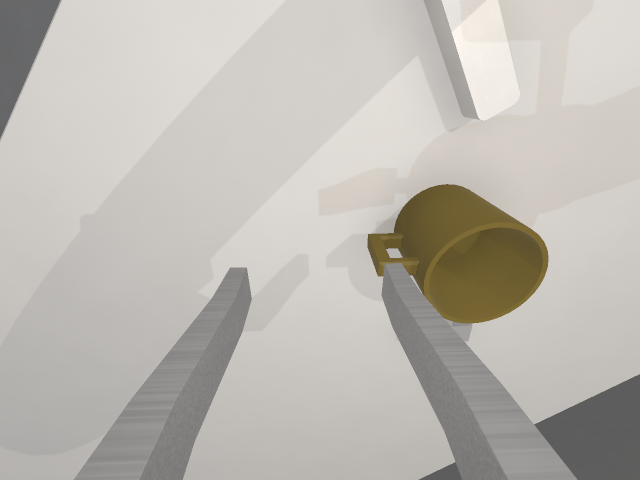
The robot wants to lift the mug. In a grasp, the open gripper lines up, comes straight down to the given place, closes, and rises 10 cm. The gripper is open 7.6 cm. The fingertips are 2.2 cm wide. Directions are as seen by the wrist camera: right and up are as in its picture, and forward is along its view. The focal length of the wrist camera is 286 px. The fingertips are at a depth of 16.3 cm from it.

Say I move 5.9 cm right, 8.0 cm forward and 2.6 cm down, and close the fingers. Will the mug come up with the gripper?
No.

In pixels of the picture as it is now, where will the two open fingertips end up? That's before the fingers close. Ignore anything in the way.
(342, 300) and (431, 297)

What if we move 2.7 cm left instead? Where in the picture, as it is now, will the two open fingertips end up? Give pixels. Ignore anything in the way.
(202, 283) and (336, 279)

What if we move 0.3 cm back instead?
(248, 284) and (384, 280)

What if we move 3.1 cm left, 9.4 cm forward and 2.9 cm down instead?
(240, 300) and (325, 298)
